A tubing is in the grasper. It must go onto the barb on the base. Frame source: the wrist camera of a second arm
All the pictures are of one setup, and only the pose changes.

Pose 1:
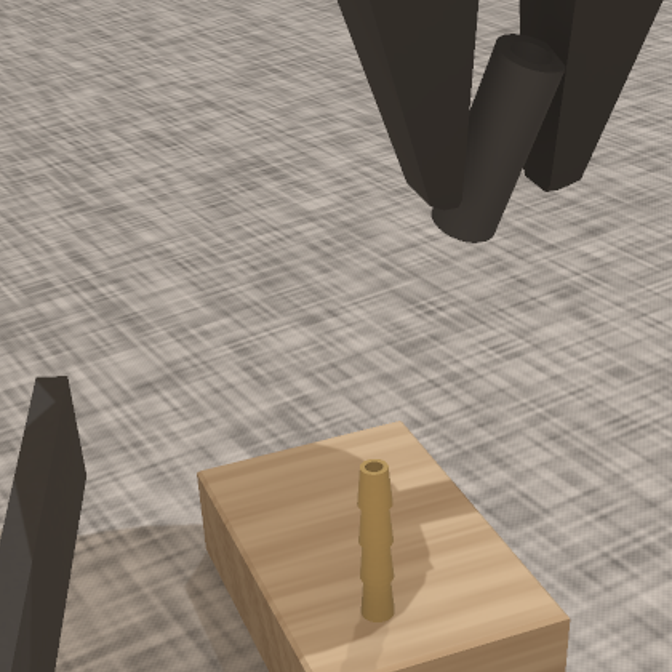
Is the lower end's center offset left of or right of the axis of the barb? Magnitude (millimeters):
12 mm right
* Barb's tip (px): (374, 466)
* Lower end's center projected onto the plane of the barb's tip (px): (458, 398)
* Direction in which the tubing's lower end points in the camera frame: [-0.22, 0.68, 0.70]

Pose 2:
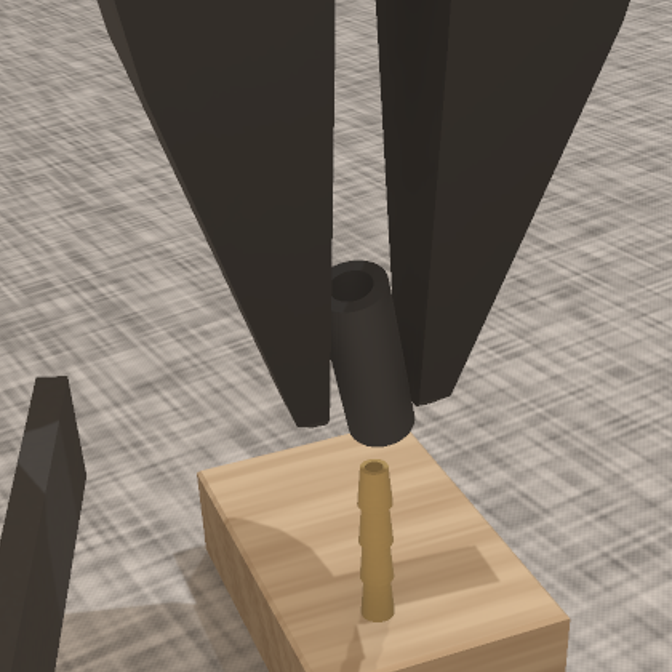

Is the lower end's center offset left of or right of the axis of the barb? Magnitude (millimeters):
1 mm right
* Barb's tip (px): (374, 466)
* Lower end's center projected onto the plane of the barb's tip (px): (382, 463)
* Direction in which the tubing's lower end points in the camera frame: [0.22, 0.61, 0.76]

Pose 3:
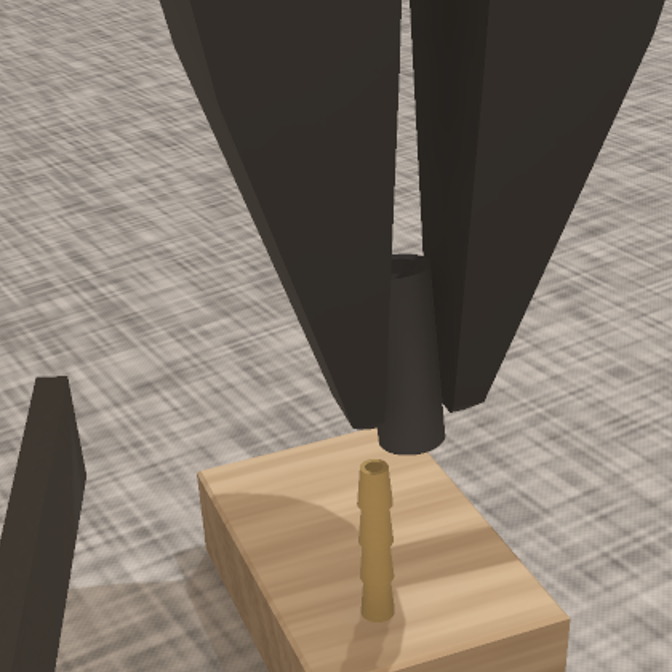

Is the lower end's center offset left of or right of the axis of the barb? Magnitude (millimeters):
5 mm right
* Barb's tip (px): (374, 466)
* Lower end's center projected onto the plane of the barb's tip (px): (412, 460)
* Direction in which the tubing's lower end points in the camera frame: [0.15, 0.86, 0.48]

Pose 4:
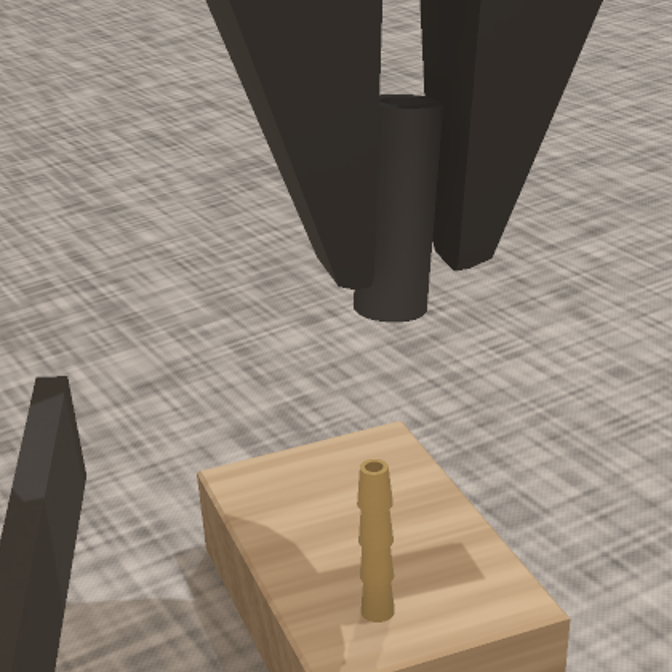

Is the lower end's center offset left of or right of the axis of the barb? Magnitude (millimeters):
2 mm right
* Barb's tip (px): (374, 466)
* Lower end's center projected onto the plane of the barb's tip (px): (392, 481)
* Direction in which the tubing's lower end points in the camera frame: [-0.01, 0.89, 0.46]

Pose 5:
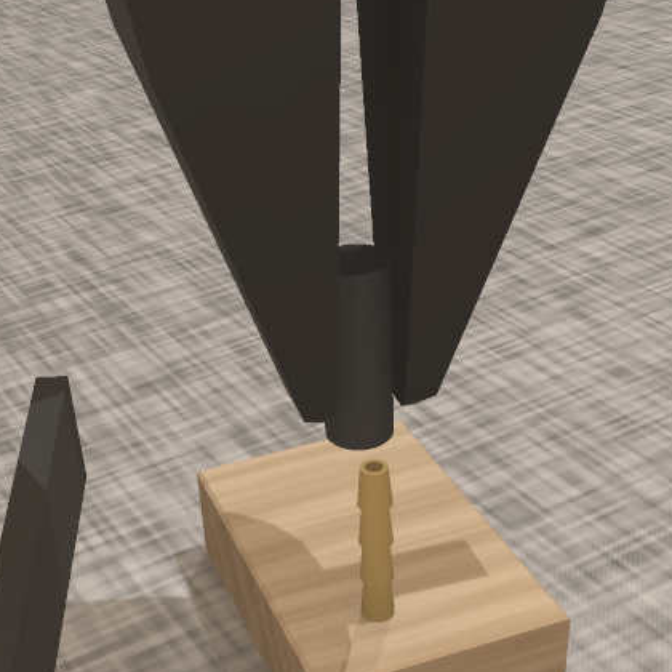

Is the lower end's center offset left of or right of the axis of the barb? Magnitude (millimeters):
2 mm left
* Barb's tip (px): (374, 466)
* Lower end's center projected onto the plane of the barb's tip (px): (361, 475)
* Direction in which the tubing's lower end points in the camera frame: [0.08, 0.82, 0.57]

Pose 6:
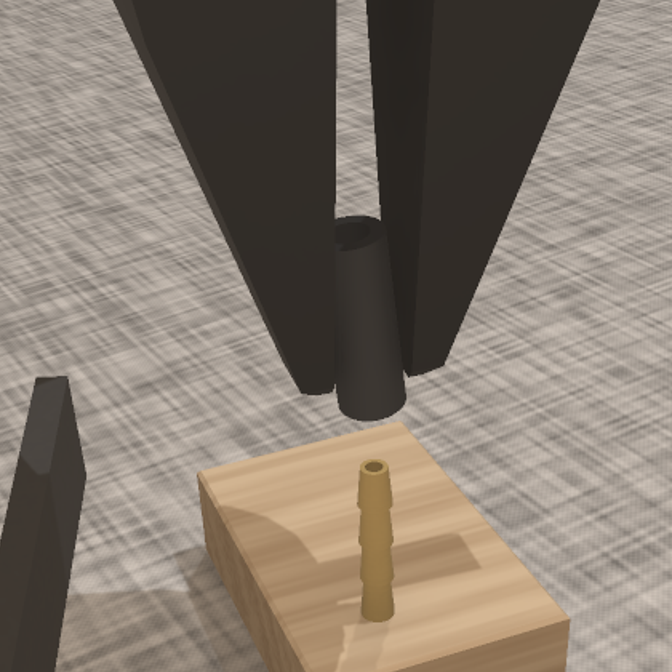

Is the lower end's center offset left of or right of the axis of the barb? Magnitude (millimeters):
0 mm
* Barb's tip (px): (374, 466)
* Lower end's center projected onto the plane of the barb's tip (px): (374, 466)
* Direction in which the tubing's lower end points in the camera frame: [0.17, 0.78, 0.61]

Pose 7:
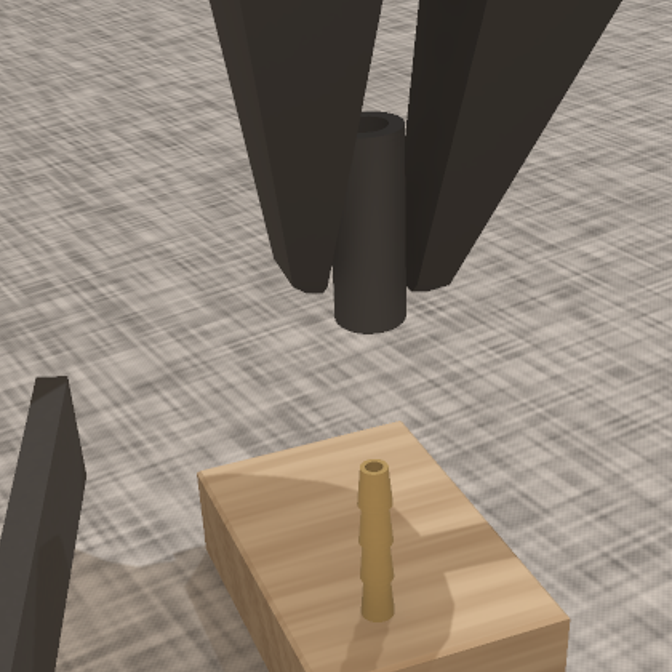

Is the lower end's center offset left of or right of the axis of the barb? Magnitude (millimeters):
0 mm
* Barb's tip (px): (374, 466)
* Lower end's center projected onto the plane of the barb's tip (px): (374, 467)
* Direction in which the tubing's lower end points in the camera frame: [0.08, 0.82, 0.57]

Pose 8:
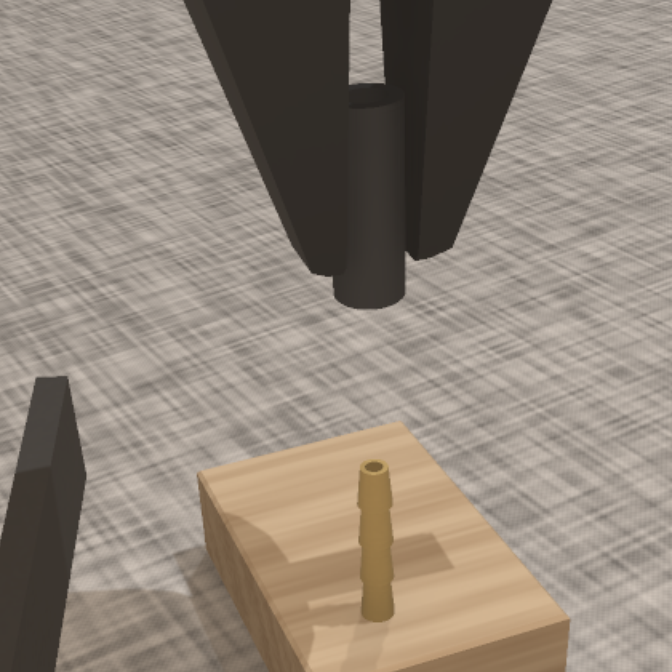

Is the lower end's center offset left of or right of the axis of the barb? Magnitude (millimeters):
0 mm
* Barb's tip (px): (374, 466)
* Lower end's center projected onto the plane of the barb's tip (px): (374, 466)
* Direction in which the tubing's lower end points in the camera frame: [0.07, 0.82, 0.57]
